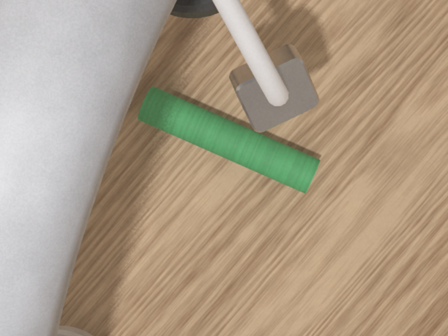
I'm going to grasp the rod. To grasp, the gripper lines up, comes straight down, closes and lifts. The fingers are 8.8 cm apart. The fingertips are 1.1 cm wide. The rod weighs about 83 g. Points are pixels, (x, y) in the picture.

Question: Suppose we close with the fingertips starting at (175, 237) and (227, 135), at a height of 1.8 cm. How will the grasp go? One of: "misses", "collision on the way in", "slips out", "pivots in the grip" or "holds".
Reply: collision on the way in
